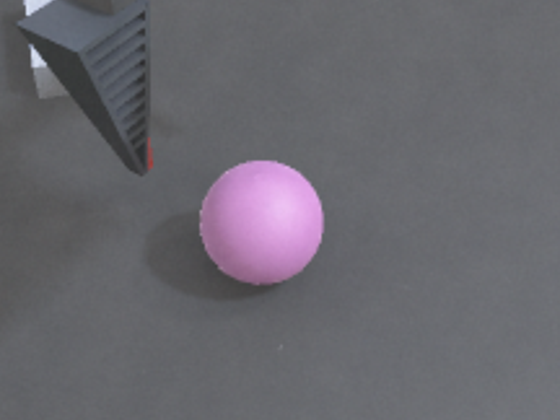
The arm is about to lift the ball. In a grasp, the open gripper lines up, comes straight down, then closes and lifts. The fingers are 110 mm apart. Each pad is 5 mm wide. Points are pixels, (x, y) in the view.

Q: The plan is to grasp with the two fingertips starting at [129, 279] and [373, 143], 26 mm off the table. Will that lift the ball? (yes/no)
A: yes
